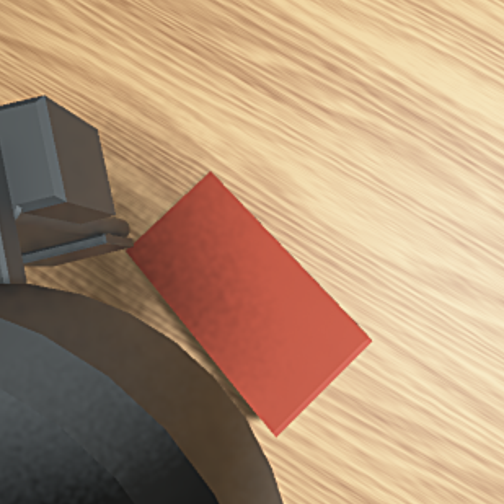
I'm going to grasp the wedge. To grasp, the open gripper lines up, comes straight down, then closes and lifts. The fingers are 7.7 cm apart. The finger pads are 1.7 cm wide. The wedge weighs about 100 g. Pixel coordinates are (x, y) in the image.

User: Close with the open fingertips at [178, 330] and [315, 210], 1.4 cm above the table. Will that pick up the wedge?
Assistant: Yes.
